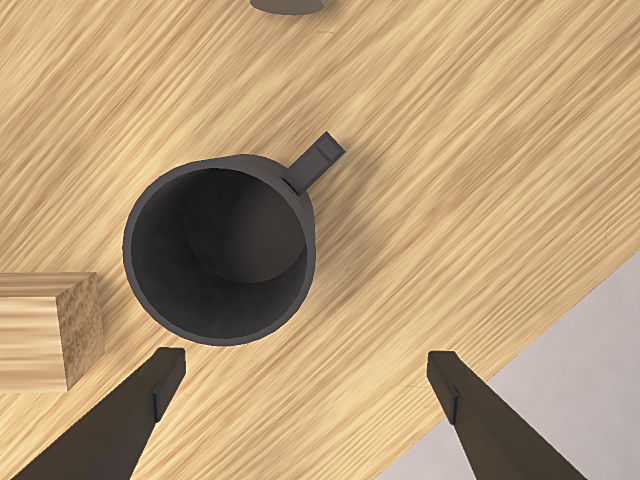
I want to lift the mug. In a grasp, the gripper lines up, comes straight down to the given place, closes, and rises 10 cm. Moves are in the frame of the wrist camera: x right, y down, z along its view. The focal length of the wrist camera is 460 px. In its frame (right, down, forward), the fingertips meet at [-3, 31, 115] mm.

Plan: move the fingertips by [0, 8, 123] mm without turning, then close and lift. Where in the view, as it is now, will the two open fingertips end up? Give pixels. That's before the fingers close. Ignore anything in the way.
[254, 312] and [370, 314]

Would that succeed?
No.

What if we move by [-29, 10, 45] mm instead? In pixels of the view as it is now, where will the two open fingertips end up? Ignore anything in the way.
[138, 355] and [312, 357]

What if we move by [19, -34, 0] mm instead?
[263, 222] and [502, 226]

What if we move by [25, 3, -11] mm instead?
[281, 386] and [546, 388]
